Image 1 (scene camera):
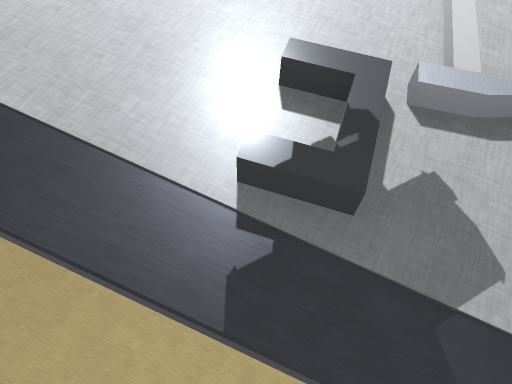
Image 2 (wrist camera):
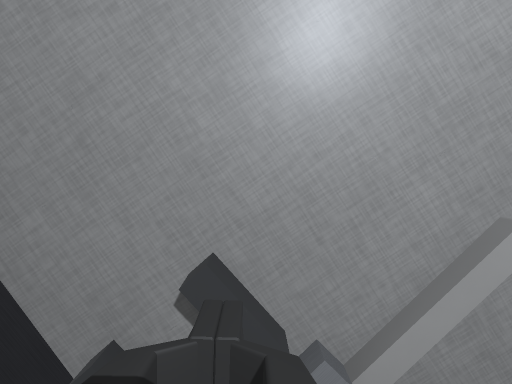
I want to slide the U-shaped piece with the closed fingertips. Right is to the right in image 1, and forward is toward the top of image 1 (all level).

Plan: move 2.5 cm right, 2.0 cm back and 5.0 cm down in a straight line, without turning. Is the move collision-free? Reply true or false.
true
